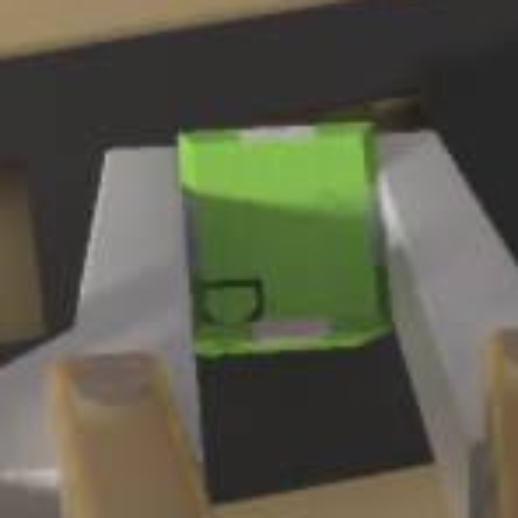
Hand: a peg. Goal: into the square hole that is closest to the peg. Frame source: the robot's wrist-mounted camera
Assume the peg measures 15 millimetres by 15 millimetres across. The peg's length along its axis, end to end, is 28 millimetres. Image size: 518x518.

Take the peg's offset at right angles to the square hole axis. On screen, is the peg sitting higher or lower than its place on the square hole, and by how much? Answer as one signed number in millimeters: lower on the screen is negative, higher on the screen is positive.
-6.7 mm
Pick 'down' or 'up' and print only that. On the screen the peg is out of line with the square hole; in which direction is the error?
down
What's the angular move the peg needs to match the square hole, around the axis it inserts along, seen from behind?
6 degrees counterclockwise
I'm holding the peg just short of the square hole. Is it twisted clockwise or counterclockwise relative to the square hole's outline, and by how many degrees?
Clockwise, 6 degrees.
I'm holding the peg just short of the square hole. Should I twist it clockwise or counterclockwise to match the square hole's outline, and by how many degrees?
Counterclockwise, 6 degrees.
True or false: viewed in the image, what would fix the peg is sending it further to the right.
True
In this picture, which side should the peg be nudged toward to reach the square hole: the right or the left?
It should be nudged toward the right.
